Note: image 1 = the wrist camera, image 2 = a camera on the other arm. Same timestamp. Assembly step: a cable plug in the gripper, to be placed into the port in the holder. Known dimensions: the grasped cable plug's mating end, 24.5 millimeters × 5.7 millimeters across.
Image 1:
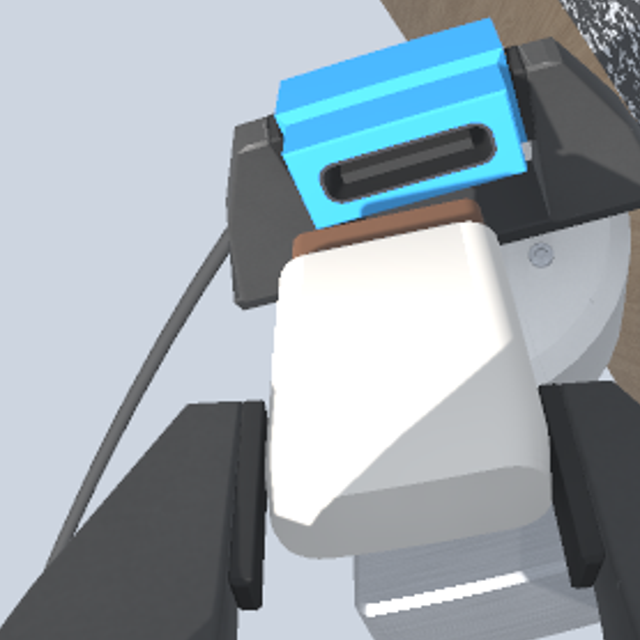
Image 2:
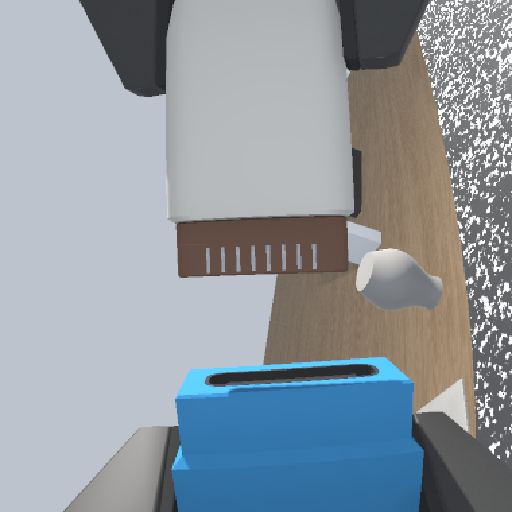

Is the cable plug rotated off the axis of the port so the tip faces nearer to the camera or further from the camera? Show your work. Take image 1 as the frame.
If it were straight, the cable plug would be seen about 37° from end-on
It's seen about 36° from end-on
Its tail end leans 37 - 36 = 1° nearer to the camera, so its tip points further from the camera
So: Further

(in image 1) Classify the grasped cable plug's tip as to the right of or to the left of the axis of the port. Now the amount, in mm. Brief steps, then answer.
Tip at (387, 232), port at (407, 163)
Gap along the axis ≈ 15.3 mm
Pushed straight in, it lands at (383, 168)
Its miss has a component of 24.2 px to the left
Scale that way ≈ 6.96 px/mm
Offset = 24.2 / 6.96 = 3.5 mm
So: Left, 3.5 mm

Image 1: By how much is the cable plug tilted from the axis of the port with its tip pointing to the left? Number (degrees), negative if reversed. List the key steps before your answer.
Tip at (387, 232)
30 mm back along its center line: (402, 407)
If it were straight, that would be at (398, 414)
The difference has a component of 4.6 px to the right
At about 10.06 px/mm, that's 4.6 / 10.06 = 0.5 mm
Its tail end leans asin(0.5 / 30) = 1° that way, so its tip points to the left
So: +1

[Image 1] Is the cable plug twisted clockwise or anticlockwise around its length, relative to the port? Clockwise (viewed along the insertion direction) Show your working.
Across its tip, its midline runs from (295, 252) to (481, 213)
Matched to the port, that would run from (298, 258) to (479, 206)
So it's rolled about 5° clockwise
So: Clockwise

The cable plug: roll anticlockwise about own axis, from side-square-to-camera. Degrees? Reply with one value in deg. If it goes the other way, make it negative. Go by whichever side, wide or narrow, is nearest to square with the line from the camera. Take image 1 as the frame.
+9

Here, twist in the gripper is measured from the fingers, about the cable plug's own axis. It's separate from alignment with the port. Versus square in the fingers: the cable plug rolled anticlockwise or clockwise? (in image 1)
Anticlockwise

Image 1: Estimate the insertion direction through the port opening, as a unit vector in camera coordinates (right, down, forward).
[-0.03, -0.60, 0.80]

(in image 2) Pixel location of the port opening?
(292, 375)

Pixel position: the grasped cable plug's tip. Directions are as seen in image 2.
(262, 273)

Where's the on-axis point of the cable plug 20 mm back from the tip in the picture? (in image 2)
(258, 137)

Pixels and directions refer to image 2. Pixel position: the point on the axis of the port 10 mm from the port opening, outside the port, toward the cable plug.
(289, 308)

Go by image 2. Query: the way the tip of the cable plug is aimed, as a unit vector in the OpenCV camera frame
[0.03, 0.99, 0.14]

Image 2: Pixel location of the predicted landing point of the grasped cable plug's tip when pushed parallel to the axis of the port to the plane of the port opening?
(268, 375)

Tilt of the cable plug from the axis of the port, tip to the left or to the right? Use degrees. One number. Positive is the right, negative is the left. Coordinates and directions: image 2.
-1

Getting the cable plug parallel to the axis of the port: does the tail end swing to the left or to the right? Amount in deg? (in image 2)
Left, 1°
